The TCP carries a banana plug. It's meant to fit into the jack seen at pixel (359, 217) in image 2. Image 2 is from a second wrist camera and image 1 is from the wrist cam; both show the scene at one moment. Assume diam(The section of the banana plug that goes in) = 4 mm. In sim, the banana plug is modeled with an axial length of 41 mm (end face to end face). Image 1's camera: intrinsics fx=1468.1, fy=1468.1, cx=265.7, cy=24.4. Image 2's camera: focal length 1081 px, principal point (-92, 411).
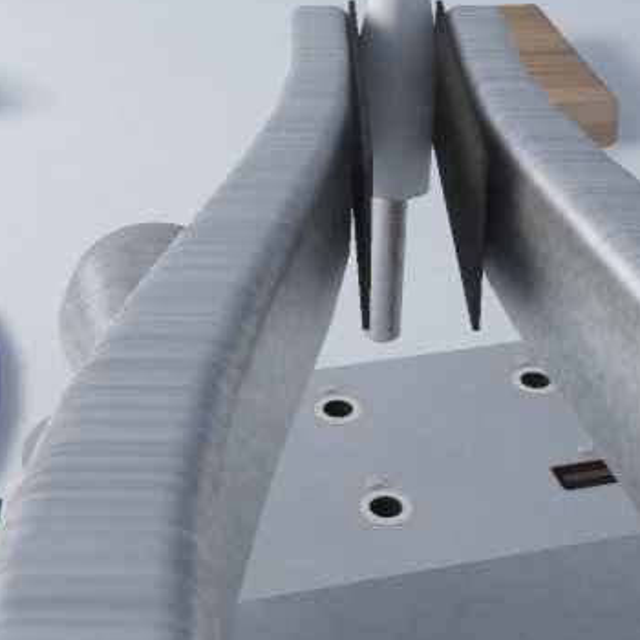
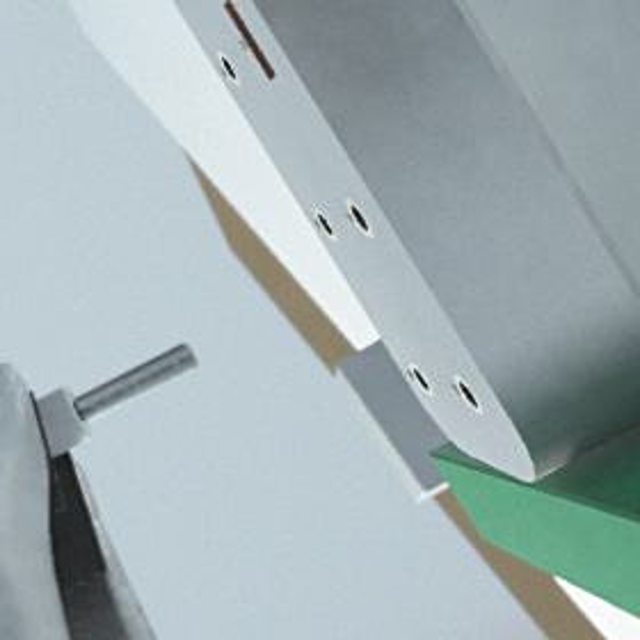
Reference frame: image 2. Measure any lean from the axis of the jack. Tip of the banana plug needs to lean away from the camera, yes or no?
Yes

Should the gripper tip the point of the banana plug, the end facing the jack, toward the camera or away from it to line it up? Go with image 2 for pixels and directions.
Away from it

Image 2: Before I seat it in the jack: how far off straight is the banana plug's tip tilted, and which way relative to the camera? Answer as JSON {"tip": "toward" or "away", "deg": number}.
{"tip": "toward", "deg": 5}

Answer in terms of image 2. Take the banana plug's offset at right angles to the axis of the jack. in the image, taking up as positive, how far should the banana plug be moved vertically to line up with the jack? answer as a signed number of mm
+4.2 mm

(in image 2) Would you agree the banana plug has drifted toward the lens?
Yes

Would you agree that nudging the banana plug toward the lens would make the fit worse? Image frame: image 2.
Yes

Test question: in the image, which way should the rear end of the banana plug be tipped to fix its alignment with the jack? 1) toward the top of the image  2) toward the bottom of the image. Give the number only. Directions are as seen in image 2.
2
